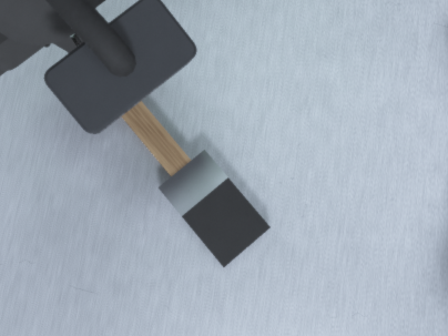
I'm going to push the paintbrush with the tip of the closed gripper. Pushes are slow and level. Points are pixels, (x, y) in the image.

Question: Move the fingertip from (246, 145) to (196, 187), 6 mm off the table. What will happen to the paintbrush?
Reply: It slides, and turns clockwise by about 15° (seen from above).
